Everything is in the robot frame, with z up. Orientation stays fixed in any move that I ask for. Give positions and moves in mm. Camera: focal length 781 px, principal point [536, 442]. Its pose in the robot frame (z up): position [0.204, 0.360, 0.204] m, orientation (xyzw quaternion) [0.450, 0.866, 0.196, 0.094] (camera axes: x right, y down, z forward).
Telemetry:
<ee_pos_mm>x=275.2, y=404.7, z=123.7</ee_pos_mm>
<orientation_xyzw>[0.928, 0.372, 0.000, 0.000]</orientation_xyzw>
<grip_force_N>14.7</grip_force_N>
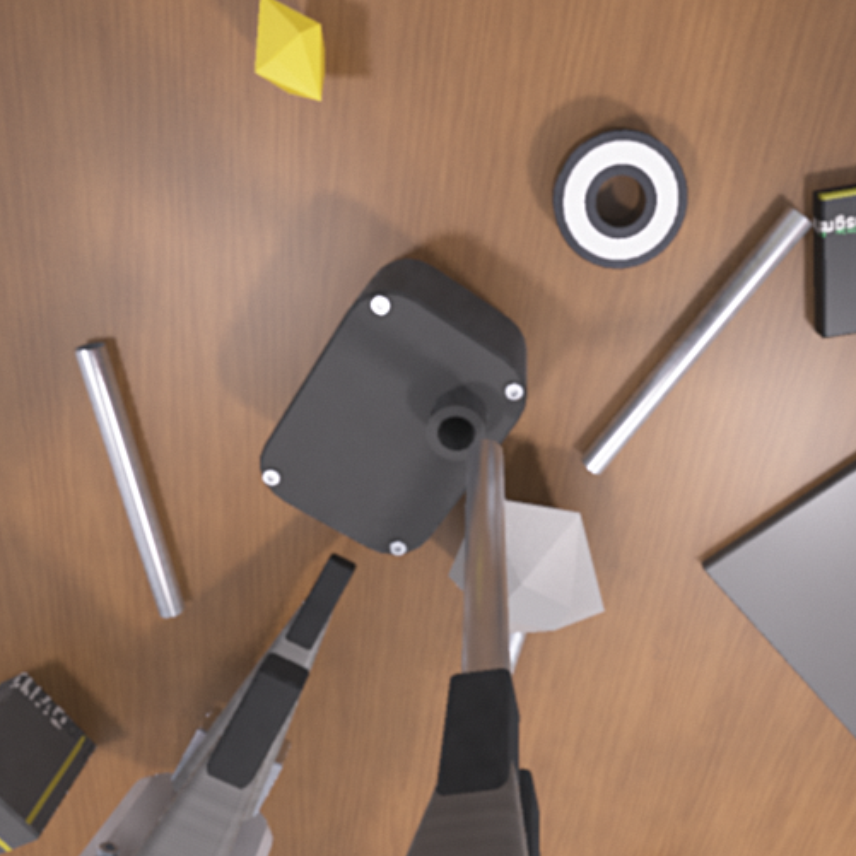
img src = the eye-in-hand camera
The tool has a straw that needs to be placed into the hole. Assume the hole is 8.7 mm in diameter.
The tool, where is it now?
x=275.2, y=404.7, z=123.7
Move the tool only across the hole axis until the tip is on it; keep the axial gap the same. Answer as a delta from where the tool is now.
x=3.3, y=-6.0, z=0.0
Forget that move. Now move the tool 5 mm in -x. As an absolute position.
x=270.2, y=404.7, z=123.7
